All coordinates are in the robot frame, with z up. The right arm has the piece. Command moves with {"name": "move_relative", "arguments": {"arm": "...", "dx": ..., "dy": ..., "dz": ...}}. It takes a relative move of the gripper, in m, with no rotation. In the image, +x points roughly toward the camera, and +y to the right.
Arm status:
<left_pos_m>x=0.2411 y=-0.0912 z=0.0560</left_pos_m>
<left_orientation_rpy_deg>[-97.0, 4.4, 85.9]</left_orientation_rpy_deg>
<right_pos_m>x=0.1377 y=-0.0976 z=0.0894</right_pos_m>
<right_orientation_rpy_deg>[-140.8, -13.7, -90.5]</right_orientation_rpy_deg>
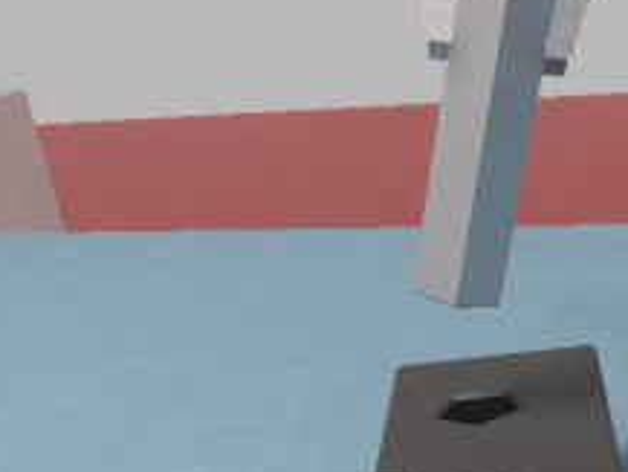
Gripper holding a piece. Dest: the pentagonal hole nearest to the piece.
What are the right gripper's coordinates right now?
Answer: x=0.1377 y=-0.0976 z=0.0894
